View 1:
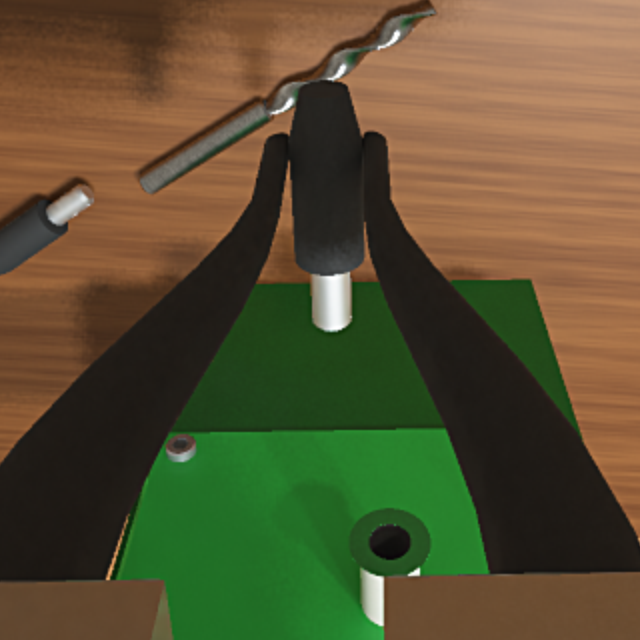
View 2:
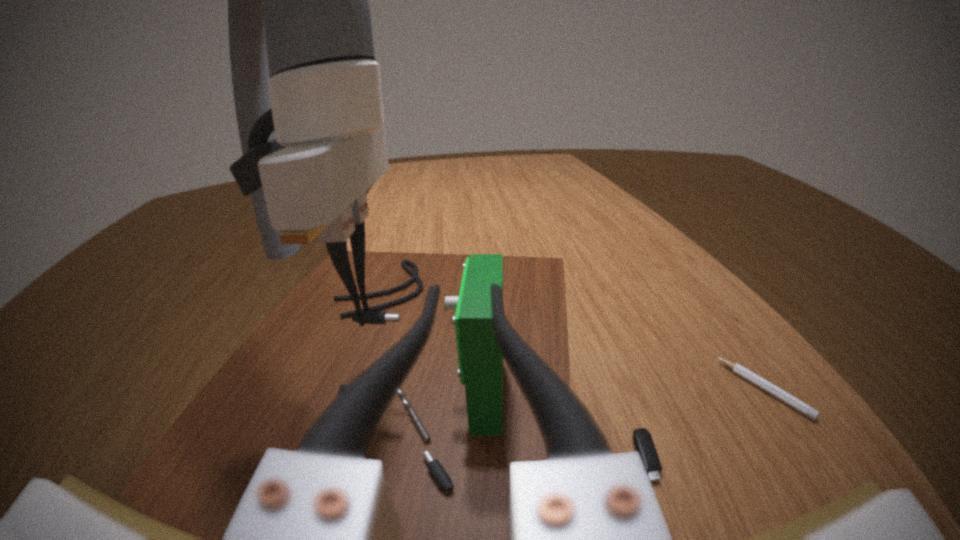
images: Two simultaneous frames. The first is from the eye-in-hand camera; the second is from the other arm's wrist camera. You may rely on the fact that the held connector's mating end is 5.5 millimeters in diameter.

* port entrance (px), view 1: (389, 541)
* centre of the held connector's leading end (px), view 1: (332, 323)
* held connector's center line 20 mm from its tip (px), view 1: (327, 197)
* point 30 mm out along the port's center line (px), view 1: (388, 376)
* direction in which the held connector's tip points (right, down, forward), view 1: [0.02, 0.93, 0.38]
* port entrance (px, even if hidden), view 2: (445, 303)
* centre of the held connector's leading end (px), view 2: (399, 318)
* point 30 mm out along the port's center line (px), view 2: (404, 302)
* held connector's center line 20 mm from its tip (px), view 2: (373, 317)
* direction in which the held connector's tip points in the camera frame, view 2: [1.00, -0.01, -0.07]
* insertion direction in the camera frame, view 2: [1.00, -0.01, -0.07]
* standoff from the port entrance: 32.7 mm
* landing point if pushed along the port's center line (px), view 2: (445, 318)
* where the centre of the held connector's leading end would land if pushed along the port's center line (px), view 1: (338, 497)
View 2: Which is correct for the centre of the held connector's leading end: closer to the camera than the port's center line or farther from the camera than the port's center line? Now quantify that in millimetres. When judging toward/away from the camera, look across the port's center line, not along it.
1.7 mm closer
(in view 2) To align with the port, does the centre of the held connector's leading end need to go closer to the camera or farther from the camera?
farther
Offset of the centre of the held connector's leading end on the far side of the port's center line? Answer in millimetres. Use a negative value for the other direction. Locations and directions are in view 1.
8.3
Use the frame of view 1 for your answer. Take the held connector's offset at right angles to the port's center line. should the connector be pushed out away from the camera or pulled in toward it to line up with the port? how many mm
pulled in toward the camera, 8.3 mm
